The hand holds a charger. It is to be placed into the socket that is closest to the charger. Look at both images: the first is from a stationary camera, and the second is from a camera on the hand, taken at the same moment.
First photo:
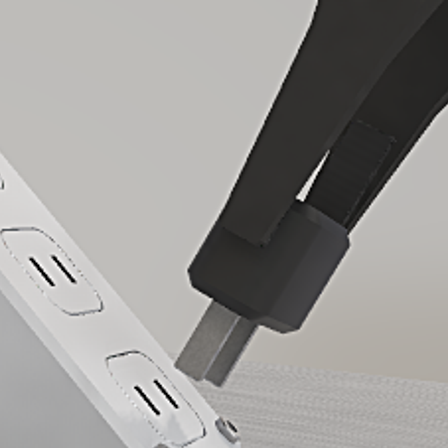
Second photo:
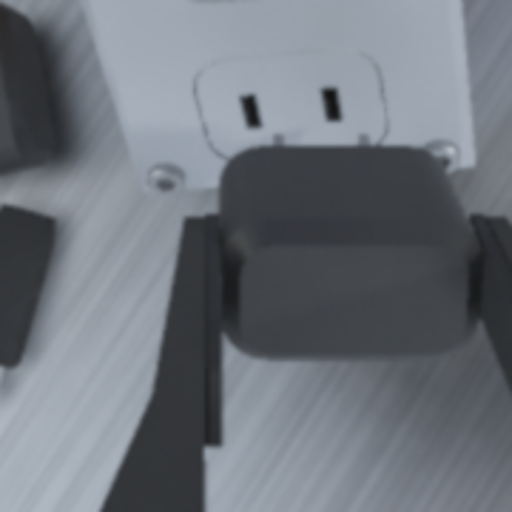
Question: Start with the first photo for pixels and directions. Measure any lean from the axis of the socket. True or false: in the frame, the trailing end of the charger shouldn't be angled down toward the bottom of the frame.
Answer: False

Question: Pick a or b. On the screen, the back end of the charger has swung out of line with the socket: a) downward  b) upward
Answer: b

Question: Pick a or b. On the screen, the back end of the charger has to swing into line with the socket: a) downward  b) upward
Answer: a

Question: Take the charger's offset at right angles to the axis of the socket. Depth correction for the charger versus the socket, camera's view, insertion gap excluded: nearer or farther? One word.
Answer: nearer

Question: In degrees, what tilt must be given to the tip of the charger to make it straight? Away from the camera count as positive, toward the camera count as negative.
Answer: +10°

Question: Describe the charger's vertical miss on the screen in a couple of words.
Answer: Too far down
